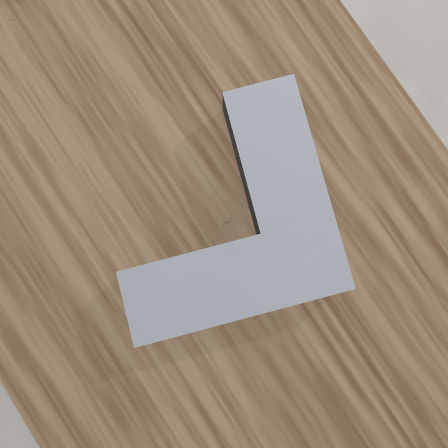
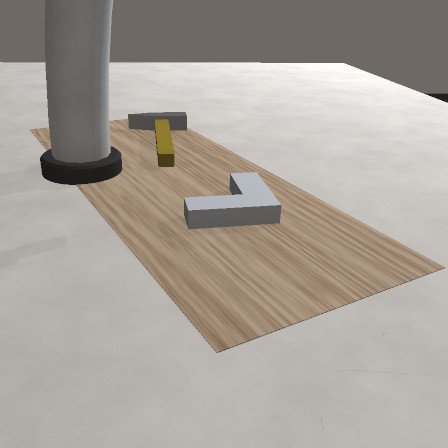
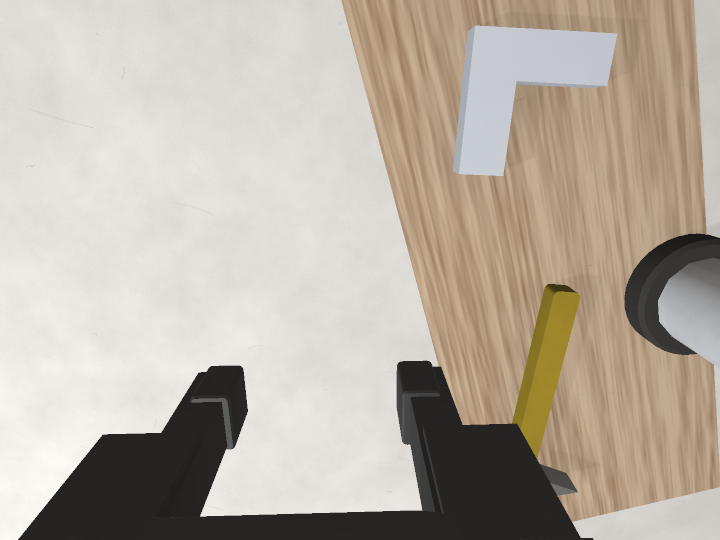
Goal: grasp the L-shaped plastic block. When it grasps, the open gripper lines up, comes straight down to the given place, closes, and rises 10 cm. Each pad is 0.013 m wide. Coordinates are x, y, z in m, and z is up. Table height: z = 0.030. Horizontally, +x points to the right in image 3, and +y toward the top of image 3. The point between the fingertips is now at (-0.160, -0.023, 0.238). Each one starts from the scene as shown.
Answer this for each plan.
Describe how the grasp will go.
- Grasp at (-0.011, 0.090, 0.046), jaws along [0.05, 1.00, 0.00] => It's held firmly, and lifts cleanly.
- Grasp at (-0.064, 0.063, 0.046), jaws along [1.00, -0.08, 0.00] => It's held firmly, and lifts cleanly.
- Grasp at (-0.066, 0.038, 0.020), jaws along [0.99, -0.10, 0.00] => A finger hits the table on the way in.
